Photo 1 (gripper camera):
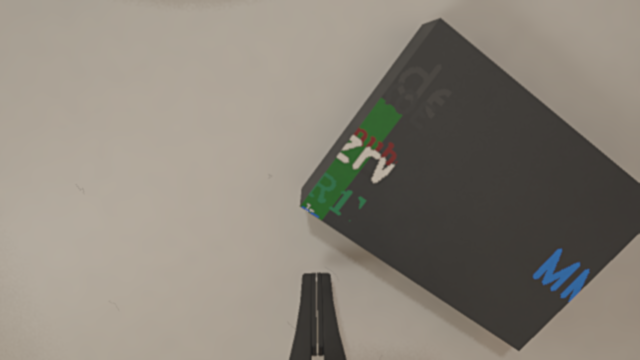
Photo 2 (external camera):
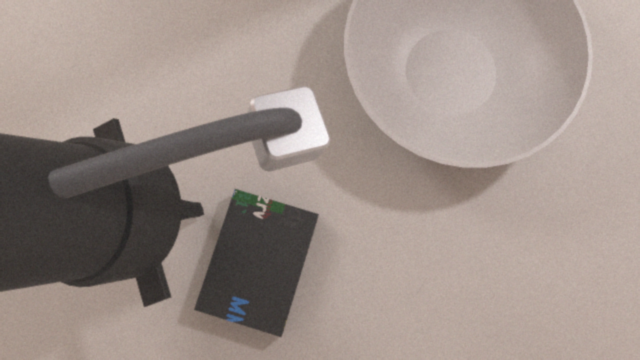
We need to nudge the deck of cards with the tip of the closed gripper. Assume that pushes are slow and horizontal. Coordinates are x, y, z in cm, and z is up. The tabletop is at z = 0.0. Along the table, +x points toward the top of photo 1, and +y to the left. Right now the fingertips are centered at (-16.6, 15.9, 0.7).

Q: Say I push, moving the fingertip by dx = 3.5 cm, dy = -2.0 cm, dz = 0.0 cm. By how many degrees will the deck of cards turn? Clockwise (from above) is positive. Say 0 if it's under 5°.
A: 18
